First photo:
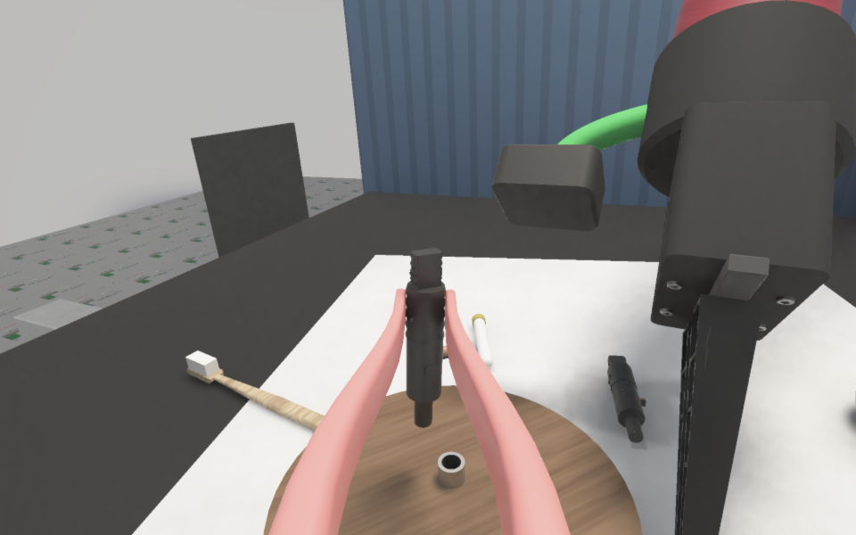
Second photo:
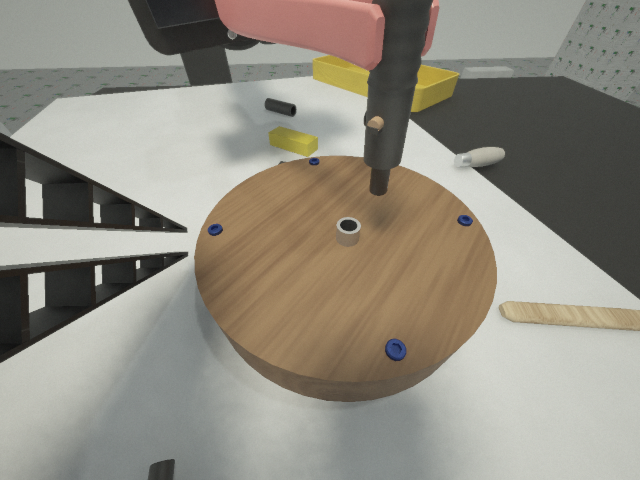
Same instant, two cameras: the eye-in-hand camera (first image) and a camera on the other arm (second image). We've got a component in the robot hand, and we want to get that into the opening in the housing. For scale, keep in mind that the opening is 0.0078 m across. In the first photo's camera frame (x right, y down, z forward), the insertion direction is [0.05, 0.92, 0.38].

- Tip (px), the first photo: [423, 421]
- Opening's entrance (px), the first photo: [451, 461]
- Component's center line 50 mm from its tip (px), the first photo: [425, 307]
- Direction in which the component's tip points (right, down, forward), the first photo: [-0.02, 0.93, 0.37]
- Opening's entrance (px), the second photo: [348, 225]
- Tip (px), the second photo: [378, 190]
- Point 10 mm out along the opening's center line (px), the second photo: [350, 208]
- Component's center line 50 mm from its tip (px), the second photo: [398, 34]
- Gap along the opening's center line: 17.6 mm
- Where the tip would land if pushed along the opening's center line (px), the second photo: [371, 222]
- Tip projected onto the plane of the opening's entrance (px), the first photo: [425, 456]
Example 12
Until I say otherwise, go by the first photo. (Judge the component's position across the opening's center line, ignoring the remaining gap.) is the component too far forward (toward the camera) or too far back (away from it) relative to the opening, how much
too far back, 3.6 mm
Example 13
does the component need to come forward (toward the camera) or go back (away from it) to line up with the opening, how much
forward, 3.6 mm
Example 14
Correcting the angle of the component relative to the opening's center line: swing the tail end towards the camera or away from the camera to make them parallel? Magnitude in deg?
0 degrees
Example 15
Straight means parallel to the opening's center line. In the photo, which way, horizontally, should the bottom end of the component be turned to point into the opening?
Right
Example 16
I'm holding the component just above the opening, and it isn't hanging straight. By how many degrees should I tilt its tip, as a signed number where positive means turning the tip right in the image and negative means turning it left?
4°
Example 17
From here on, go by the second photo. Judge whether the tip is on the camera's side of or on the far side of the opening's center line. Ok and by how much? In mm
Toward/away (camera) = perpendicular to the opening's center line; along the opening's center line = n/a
Far side, 3.9 mm
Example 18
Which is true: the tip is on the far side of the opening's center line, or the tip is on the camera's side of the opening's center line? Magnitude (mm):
Far side, 3.9 mm
